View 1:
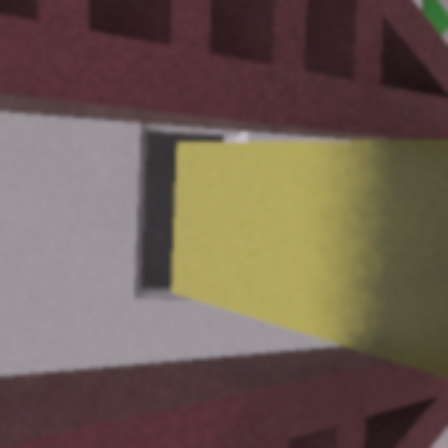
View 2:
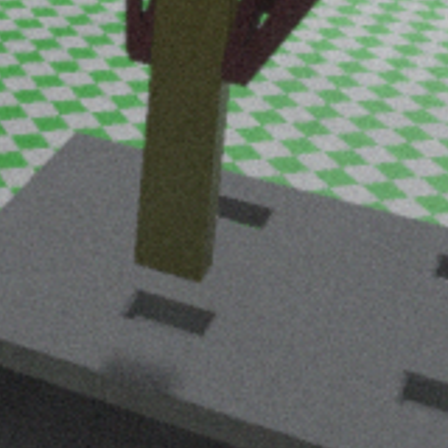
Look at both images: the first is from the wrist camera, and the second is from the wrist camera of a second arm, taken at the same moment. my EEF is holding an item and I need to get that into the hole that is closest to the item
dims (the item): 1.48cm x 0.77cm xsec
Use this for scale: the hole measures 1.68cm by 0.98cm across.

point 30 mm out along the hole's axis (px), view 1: (280, 223)
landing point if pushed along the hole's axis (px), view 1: (182, 215)

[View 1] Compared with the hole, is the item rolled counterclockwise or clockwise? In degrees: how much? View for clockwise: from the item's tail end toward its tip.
0.0 degrees

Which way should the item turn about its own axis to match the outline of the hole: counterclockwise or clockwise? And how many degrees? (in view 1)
0.0 degrees
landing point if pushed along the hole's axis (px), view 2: (168, 311)
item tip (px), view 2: (172, 267)
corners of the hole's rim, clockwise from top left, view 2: (138, 291), (213, 314), (199, 338), (122, 314)
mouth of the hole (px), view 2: (168, 314)
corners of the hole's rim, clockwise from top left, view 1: (148, 130), (239, 135), (233, 292), (142, 291)

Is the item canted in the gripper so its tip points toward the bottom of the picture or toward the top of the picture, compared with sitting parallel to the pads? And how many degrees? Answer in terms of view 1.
up, 0.1 degrees
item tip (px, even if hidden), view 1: (210, 218)
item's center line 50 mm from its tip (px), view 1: (399, 245)

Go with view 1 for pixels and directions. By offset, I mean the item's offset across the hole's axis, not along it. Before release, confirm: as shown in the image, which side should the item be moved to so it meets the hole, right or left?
Right
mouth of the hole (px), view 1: (191, 212)
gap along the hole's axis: 11 mm
